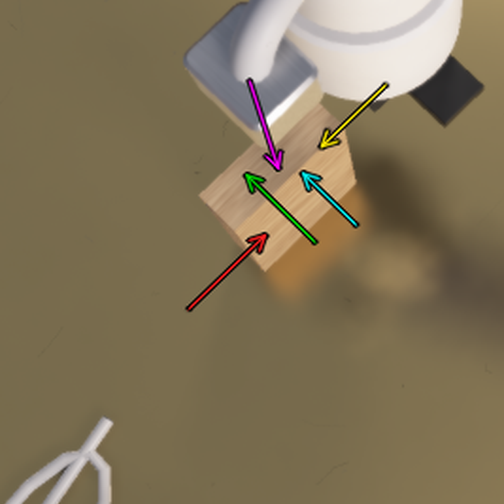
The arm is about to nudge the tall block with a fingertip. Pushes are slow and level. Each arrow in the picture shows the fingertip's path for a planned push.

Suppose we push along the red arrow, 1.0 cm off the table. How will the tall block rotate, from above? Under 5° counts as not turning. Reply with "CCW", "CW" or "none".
none
